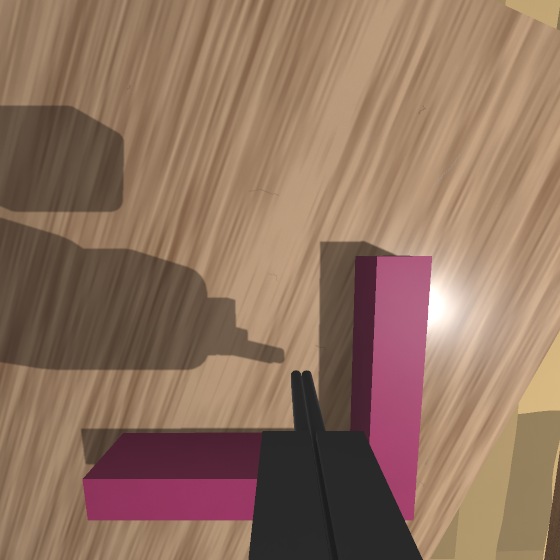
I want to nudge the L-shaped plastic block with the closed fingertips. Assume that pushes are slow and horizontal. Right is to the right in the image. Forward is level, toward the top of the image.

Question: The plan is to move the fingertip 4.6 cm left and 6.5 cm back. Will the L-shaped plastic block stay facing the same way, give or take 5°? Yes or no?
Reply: No

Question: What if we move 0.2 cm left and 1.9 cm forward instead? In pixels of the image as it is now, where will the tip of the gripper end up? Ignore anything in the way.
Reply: (297, 343)
